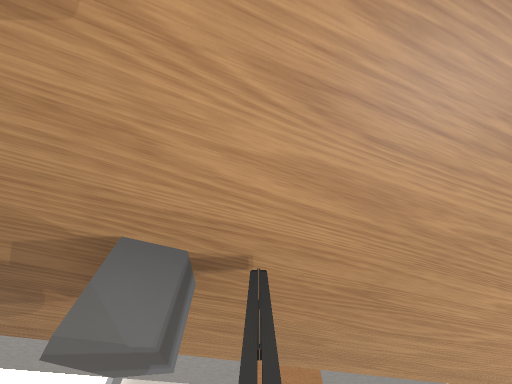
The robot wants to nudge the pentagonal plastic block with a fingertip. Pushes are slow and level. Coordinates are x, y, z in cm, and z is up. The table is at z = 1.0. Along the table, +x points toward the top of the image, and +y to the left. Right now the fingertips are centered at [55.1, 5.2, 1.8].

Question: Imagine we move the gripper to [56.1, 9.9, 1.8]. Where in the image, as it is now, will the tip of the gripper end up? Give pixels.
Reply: [168, 264]

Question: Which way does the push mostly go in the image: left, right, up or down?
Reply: left

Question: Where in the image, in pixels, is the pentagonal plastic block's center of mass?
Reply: [134, 306]

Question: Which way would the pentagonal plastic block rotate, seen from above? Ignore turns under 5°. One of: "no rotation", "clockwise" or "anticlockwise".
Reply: anticlockwise

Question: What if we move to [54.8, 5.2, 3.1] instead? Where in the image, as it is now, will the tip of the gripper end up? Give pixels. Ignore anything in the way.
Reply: [258, 300]

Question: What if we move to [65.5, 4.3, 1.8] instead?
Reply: [297, 41]
